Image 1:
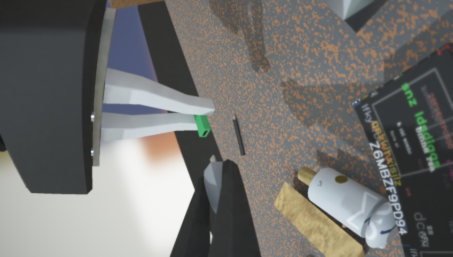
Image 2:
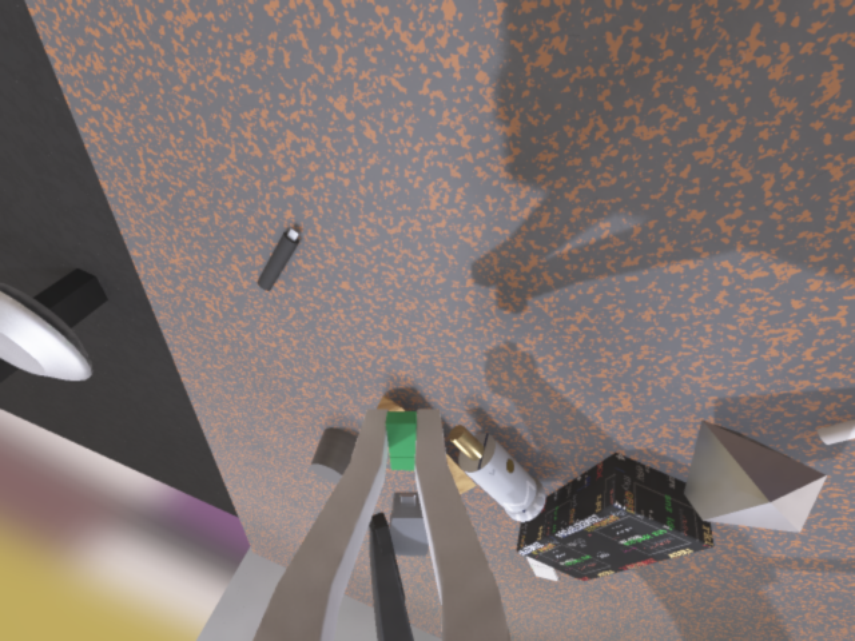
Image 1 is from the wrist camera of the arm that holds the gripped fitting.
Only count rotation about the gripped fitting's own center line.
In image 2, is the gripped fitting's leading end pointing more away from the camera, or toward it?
toward
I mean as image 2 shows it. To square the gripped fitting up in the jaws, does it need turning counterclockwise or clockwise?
counterclockwise
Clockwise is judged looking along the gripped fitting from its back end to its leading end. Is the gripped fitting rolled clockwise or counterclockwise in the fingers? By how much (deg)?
counterclockwise, 23 degrees
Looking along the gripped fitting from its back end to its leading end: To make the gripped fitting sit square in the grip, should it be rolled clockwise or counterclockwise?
clockwise
